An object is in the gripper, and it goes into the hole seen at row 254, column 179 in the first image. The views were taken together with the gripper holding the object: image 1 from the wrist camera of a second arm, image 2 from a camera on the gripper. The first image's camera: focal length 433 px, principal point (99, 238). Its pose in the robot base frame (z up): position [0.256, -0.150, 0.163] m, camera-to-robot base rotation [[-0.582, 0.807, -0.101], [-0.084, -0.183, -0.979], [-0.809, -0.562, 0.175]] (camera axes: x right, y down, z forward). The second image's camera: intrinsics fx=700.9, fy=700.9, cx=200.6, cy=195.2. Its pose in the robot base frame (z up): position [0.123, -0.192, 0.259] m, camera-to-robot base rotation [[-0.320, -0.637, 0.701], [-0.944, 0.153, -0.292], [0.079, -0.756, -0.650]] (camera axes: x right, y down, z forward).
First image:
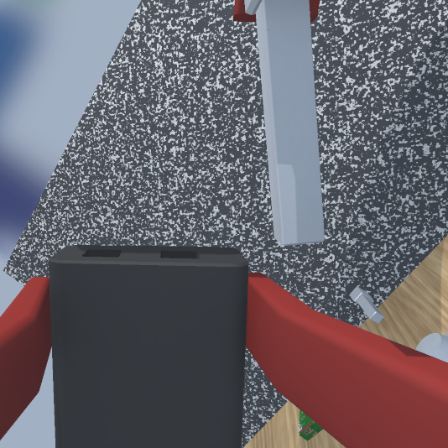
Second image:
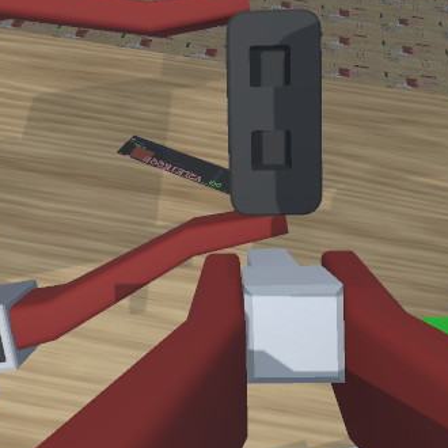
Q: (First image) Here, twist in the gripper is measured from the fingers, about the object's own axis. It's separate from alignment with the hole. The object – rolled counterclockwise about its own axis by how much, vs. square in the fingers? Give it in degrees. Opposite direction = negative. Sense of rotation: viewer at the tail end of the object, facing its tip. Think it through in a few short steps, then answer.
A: Across its tip, its midline runs from (280, 242) to (316, 238)
Square in the fingers, that would run from (280, 242) to (316, 238)
So it's rolled about 0°
Answer: 0

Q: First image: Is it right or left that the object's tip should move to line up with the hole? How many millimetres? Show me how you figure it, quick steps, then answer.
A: Tip at (298, 240), hole at (179, 254)
Gap along the axis ≈ 4.0 mm
Pushed straight in, it lands at (297, 258)
Its miss has a component of 117.6 px right
Scale that way ≈ 4.45 px/mm
Offset = 117.6 / 4.45 = 26.4 mm
Answer: Left, 26.4 mm

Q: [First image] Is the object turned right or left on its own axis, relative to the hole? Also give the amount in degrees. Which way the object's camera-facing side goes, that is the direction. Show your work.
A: Across its tip, its midline runs from (280, 242) to (316, 238)
Matched to the hole, that would run from (280, 242) to (316, 238)
So it's rolled about 0°
Answer: 0°

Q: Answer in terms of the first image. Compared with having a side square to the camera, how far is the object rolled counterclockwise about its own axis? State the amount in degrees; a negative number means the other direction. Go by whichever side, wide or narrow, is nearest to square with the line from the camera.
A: 14

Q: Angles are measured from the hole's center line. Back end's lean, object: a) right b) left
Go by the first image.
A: b

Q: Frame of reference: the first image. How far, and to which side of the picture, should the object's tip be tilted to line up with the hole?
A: 7° to the left
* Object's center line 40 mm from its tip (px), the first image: (284, 57)
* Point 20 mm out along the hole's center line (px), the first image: (180, 171)
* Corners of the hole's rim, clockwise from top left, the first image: (161, 250), (198, 251), (200, 258), (160, 258)
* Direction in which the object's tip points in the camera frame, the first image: [0.14, 0.98, 0.15]
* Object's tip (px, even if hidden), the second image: (266, 267)
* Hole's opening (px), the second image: (271, 150)
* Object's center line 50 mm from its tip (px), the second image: (281, 303)
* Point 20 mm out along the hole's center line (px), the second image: (277, 157)
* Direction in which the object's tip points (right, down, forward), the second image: [0.05, -0.01, 1.00]
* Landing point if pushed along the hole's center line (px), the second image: (265, 263)

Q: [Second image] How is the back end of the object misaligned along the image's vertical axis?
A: Tilted up
